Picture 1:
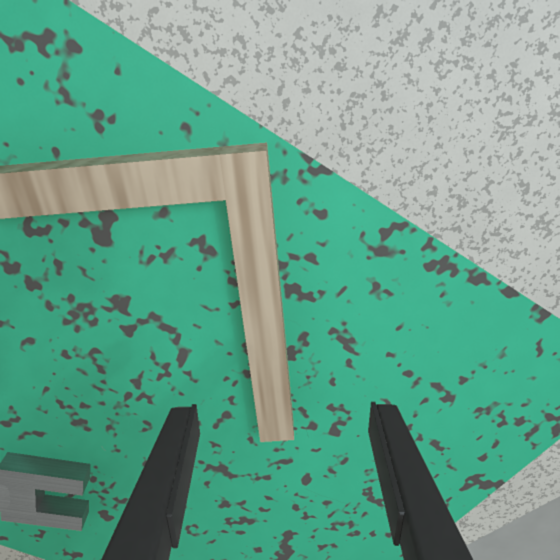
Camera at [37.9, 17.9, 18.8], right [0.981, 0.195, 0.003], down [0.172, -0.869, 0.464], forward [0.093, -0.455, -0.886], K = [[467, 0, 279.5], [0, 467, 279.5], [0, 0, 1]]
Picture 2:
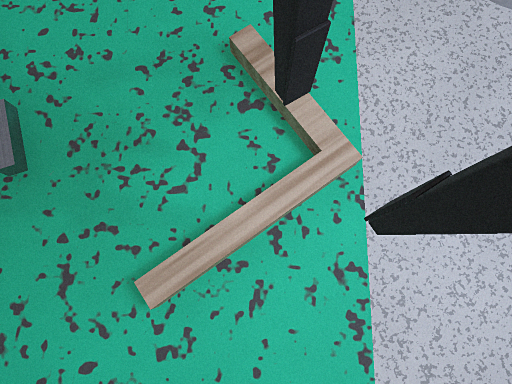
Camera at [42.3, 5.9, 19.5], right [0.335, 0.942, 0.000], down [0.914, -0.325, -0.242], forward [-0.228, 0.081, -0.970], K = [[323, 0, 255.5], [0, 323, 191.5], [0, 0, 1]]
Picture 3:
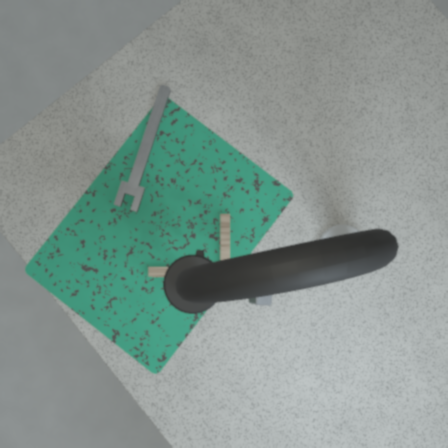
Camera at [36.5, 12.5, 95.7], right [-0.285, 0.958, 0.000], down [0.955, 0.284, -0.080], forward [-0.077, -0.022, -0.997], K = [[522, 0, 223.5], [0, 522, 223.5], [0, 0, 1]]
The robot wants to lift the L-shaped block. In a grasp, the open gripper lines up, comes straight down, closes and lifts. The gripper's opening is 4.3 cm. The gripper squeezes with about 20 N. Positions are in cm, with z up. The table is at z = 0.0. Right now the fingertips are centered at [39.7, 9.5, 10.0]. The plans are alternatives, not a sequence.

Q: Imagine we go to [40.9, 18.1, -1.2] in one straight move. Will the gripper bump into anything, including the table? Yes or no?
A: Yes

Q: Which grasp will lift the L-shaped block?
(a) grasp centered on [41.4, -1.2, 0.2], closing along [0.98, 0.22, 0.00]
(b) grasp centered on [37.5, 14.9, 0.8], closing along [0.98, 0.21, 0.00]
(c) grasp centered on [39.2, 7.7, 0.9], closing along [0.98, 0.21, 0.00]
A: (c)

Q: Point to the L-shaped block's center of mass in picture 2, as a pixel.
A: [266, 164]

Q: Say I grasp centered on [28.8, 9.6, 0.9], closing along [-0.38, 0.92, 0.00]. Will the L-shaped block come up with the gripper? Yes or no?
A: Yes

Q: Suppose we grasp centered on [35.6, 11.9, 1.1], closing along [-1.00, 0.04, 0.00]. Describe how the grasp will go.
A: A finger hits the L-shaped block on the way in.

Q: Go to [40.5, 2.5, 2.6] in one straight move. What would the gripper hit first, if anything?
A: Nothing

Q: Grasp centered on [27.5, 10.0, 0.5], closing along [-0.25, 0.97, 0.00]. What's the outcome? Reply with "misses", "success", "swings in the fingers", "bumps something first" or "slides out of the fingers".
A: success

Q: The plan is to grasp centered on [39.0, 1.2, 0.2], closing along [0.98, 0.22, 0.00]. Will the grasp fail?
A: Yes.

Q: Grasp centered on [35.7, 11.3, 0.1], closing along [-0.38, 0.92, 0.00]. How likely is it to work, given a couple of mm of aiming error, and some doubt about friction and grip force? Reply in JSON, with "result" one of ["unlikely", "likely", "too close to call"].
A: {"result": "too close to call"}

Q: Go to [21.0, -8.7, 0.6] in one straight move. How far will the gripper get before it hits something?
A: About 26.0 cm

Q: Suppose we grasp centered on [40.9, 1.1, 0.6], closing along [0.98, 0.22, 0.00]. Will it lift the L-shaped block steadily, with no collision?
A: Yes.

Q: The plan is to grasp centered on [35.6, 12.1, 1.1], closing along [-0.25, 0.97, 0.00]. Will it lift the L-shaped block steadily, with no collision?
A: Yes.
